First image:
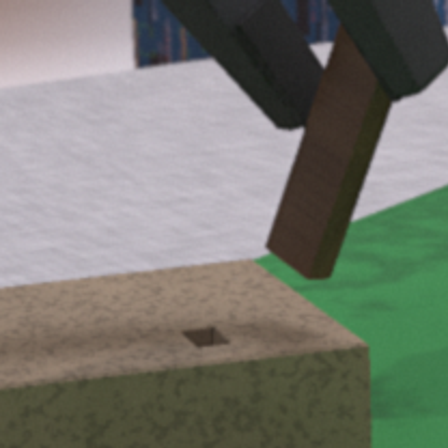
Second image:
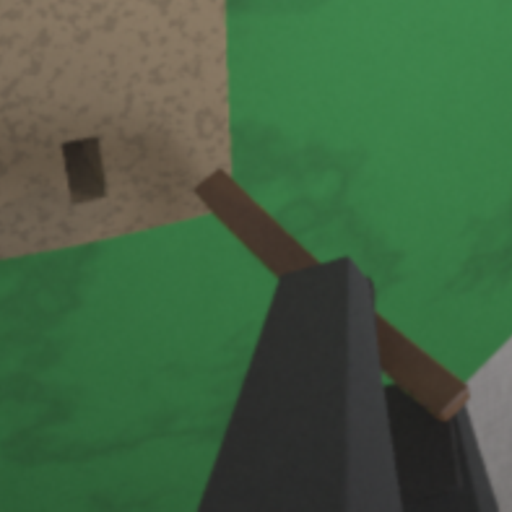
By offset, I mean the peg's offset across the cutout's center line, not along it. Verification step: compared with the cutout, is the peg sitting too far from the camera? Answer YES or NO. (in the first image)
YES
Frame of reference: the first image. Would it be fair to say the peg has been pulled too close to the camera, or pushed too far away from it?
pushed
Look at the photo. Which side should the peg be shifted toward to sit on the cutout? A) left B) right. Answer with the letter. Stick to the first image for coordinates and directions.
A
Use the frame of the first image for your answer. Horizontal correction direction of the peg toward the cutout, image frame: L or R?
L
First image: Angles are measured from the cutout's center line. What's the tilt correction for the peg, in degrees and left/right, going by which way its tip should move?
19° right
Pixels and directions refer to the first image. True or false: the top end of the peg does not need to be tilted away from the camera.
False
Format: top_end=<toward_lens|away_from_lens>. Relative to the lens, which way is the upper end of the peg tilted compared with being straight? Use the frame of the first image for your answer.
top_end=toward_lens
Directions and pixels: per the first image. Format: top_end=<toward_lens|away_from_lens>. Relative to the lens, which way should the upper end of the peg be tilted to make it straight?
top_end=away_from_lens
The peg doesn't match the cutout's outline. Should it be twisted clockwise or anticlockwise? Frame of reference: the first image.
clockwise
